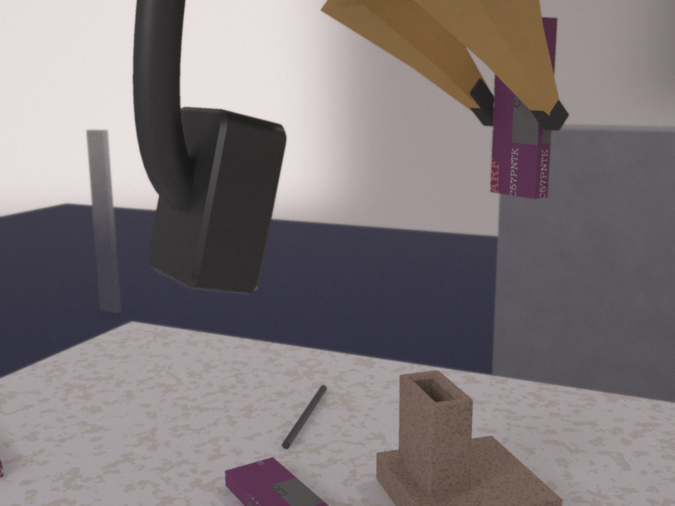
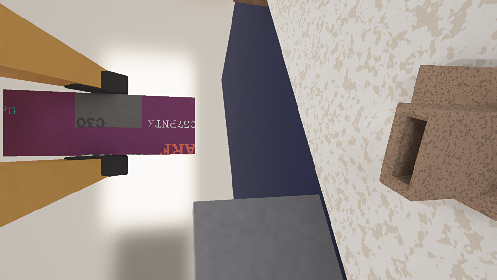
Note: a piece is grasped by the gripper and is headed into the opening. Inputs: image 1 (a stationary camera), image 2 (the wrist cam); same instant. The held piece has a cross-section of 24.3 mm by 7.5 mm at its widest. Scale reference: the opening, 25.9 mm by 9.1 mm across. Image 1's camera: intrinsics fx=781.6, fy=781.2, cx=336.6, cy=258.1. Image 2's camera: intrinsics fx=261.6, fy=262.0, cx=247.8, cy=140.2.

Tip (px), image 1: [518, 194]
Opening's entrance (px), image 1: [434, 387]
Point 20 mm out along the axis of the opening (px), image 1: [435, 341]
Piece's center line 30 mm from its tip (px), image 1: [521, 120]
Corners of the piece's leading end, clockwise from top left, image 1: [490, 192], [502, 190], [547, 197], [534, 199]
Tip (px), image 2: [194, 126]
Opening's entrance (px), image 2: [404, 150]
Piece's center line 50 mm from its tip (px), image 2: [65, 124]
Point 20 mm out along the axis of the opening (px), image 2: [361, 151]
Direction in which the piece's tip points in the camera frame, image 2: [0.97, 0.00, 0.25]
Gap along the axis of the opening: 79.5 mm
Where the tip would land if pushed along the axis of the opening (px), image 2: [351, 128]
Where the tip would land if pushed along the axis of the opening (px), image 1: [509, 377]
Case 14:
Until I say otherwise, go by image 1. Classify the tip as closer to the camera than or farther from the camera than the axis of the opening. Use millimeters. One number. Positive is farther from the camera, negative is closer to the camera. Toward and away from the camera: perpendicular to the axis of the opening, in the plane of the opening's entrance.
+16.3
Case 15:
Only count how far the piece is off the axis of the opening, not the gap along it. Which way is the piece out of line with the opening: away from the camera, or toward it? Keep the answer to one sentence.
It is out of line away from the camera.
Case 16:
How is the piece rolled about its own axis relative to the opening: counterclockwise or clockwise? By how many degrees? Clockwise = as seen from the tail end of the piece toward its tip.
Counterclockwise, 18°
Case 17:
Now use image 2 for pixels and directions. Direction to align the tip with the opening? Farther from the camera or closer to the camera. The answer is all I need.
Closer
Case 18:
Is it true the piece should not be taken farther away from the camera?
Yes
